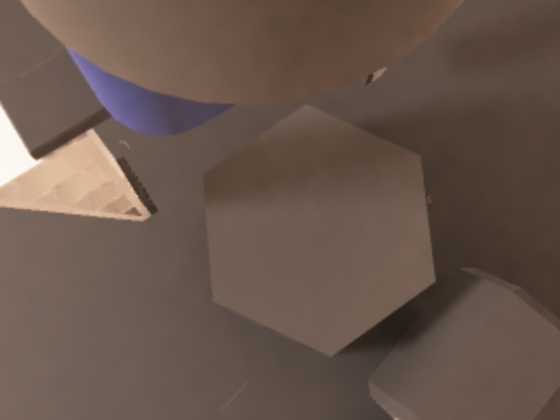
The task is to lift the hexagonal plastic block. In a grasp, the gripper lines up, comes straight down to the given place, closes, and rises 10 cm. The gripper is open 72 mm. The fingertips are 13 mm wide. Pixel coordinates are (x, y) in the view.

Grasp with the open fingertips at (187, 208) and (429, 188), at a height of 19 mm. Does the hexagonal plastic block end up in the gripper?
Yes.
